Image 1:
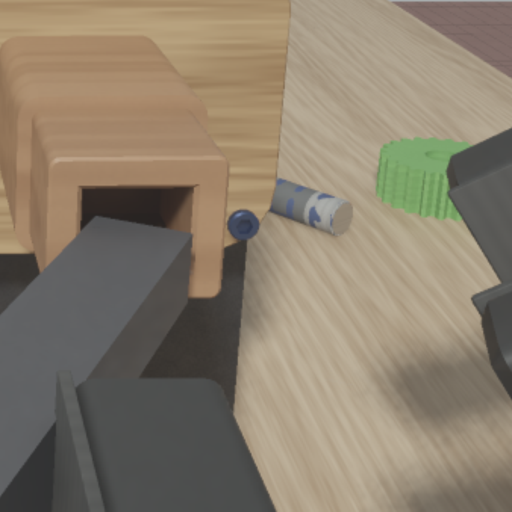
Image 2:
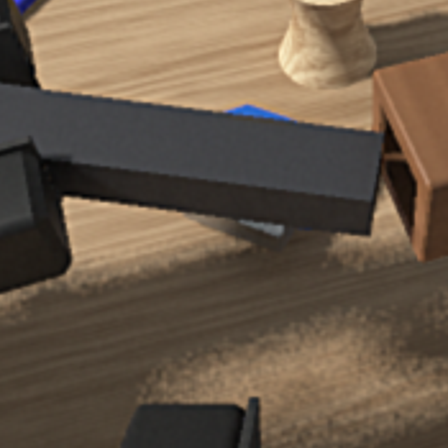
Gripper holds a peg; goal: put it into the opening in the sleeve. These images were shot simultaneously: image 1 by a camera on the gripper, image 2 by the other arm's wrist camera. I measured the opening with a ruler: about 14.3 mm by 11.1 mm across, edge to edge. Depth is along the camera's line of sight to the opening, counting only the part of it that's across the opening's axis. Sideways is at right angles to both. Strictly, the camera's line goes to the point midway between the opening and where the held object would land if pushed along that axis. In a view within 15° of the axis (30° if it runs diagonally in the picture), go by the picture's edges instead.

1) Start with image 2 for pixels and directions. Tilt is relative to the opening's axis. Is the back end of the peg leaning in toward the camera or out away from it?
away

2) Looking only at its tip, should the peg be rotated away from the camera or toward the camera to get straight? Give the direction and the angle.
Away from the camera, 16°

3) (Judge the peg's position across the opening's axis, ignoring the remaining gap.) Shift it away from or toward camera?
Toward

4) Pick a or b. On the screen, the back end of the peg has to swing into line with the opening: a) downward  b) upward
a

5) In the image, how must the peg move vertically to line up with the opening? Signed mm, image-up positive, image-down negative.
+1.6 mm

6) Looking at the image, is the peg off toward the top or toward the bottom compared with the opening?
It's off toward the bottom of the image.

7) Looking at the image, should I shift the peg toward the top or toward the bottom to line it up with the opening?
Shift it toward the top of the image.
